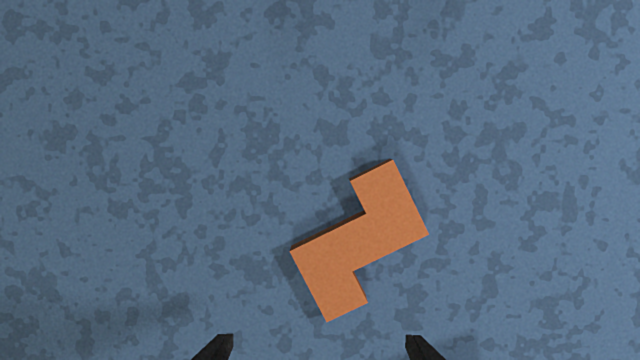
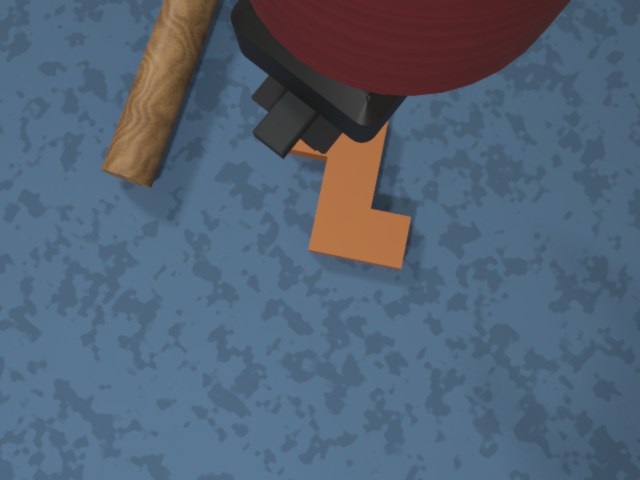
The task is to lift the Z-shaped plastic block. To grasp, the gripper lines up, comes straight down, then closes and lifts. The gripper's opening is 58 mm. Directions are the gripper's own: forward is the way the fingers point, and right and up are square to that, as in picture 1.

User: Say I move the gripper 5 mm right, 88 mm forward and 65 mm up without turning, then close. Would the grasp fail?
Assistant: Yes

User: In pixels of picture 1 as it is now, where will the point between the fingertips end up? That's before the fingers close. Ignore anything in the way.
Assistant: (330, 141)
